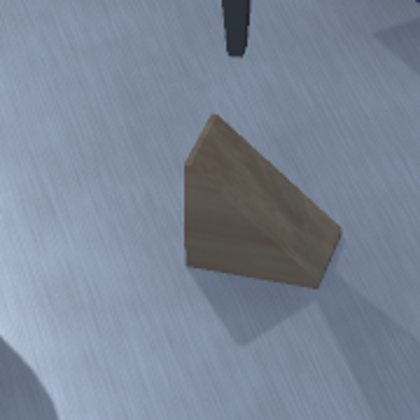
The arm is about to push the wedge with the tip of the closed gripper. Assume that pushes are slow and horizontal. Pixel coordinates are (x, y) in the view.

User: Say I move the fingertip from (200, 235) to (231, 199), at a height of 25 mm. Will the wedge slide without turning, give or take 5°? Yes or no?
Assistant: Yes
